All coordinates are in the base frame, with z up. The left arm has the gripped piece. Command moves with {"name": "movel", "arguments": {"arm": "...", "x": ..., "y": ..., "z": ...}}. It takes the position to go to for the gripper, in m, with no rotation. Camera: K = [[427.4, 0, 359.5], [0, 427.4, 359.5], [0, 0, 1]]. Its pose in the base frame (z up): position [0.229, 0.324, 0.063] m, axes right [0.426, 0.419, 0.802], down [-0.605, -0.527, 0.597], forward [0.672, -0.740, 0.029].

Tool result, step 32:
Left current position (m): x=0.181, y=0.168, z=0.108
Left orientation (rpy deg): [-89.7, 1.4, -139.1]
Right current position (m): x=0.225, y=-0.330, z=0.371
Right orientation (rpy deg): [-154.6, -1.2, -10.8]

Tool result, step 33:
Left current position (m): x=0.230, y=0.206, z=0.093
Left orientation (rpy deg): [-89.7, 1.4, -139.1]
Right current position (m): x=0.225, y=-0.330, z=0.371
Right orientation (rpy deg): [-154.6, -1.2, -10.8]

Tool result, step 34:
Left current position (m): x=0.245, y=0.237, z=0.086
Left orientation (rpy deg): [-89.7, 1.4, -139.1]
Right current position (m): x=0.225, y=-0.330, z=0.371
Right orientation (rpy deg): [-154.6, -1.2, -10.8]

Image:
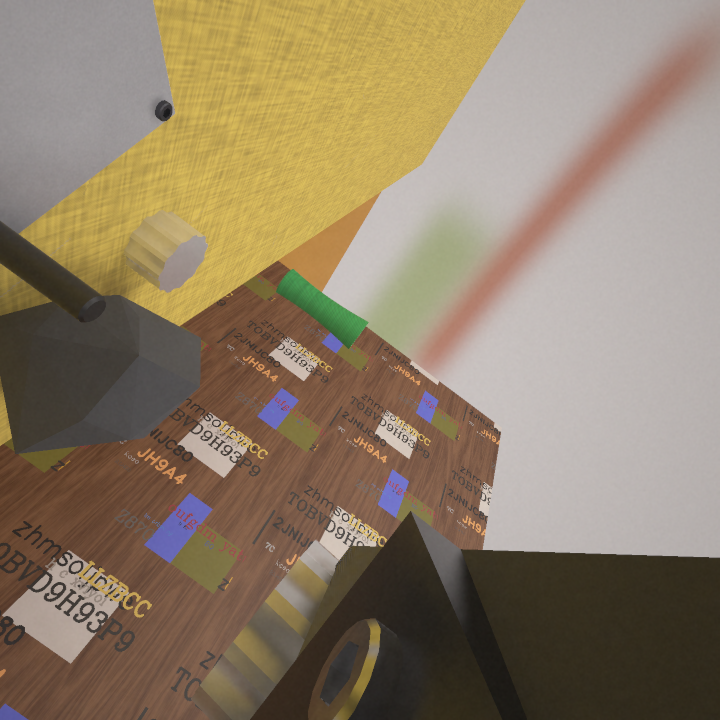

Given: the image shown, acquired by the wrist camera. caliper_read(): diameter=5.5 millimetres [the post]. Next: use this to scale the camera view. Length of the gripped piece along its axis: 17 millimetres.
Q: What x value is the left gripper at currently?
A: 0.245
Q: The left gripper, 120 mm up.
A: {"name": "movel", "arguments": {"arm": "left", "x": 0.245, "y": 0.237, "z": 0.206}}
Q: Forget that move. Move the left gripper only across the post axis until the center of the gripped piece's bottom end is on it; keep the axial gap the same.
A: {"name": "movel", "arguments": {"arm": "left", "x": 0.263, "y": 0.256, "z": 0.086}}
